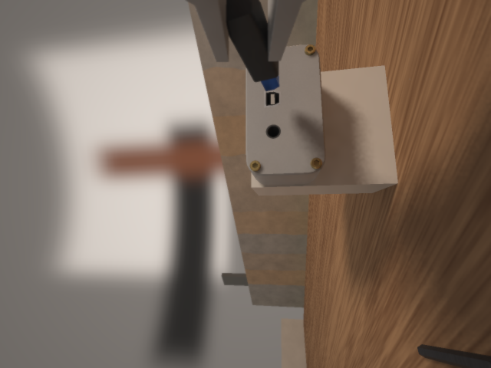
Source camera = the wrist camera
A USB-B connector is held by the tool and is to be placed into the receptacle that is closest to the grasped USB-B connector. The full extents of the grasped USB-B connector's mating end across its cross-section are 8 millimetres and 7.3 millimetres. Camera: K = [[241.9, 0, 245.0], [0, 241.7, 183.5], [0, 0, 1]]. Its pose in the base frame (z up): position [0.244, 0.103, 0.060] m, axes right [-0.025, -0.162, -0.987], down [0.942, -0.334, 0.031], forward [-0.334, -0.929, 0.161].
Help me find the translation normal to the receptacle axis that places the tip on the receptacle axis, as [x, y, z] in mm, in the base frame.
[-0.6, 0.1, 0.9]
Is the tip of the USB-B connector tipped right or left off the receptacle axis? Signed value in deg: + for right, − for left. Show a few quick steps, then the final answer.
Tip at x=272, y=83
30 mm back along its center line: x=253, y=40
If it were straight, that would be at x=268, y=40
The difference has a component of 14.8 px left
At about 2.51 px/mm, that's 14.8 / 2.51 = 5.9 mm
Its tail end leans asin(5.9 / 30) = 11° that way, so its tip points right
Answer: 11
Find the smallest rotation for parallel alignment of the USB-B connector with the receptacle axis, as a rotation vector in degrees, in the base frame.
[-11, 2, -3]
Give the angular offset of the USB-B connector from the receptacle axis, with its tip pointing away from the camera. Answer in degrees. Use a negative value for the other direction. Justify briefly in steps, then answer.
Tip at x=272, y=83
30 mm back along its center line: x=253, y=40
If it were straight, that would be at x=268, y=40
The difference has a component of 4.3 px away from the camera
At about 2.18 px/mm, that's 4.3 / 2.18 = 2.0 mm
Its tail end leans asin(2.0 / 30) = 4° that way, so its tip points toward the camera
Answer: -4
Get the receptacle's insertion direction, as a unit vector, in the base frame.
[-0.17, -0.99, 0.00]
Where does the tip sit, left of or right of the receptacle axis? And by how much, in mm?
0.9 mm right
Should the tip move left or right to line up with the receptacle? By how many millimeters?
0.9 mm left
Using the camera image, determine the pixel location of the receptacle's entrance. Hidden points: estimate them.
x=272, y=98
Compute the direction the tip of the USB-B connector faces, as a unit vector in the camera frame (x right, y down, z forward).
[0.36, 0.21, 0.91]
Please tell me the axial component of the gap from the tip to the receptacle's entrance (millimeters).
16.2
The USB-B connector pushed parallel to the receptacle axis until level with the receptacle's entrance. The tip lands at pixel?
x=274, y=99
